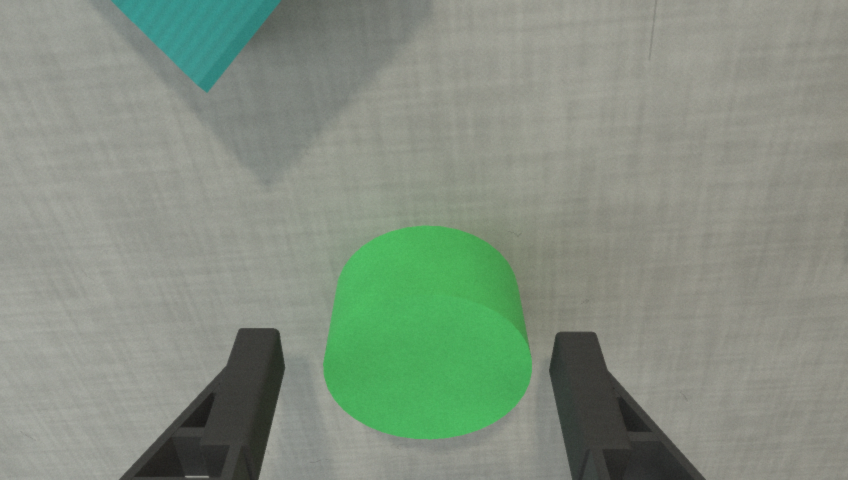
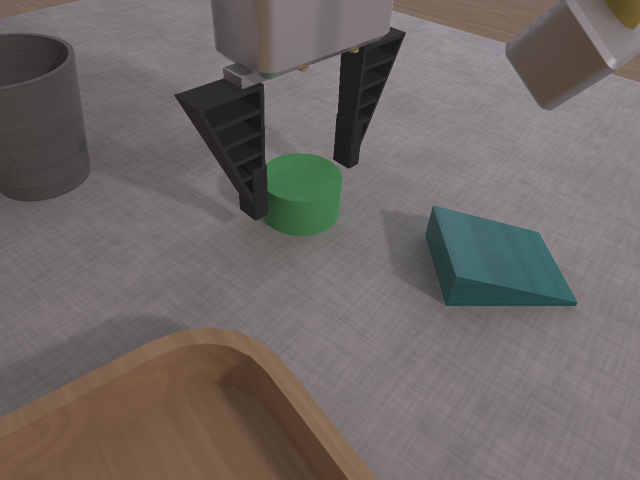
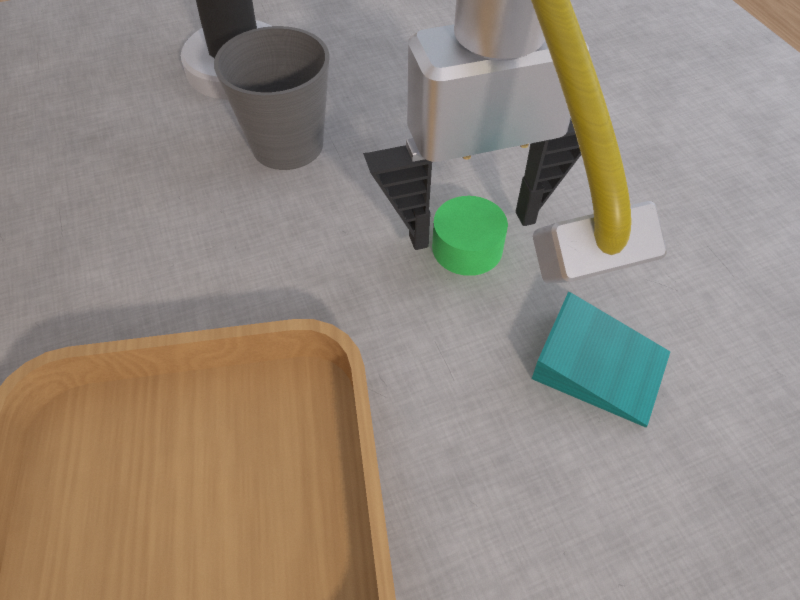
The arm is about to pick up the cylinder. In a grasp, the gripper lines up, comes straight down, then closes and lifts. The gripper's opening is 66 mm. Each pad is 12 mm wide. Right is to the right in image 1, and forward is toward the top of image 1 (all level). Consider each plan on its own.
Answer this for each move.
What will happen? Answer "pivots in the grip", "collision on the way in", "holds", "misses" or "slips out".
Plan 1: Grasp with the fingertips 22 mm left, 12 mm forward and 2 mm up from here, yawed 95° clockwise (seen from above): slips out
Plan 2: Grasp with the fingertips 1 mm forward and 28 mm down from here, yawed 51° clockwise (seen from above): collision on the way in
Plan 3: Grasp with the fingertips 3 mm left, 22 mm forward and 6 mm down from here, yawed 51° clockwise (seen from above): collision on the way in
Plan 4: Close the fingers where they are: holds
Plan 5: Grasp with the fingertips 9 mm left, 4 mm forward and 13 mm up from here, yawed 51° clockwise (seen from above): misses
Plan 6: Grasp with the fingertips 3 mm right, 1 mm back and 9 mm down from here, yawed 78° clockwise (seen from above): holds
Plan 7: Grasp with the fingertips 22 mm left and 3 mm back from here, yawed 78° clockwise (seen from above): slips out
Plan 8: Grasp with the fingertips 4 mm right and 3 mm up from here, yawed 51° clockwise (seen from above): holds
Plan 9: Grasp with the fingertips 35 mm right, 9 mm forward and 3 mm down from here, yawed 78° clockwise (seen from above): misses
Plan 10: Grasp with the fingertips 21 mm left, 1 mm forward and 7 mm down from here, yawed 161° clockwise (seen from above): collision on the way in
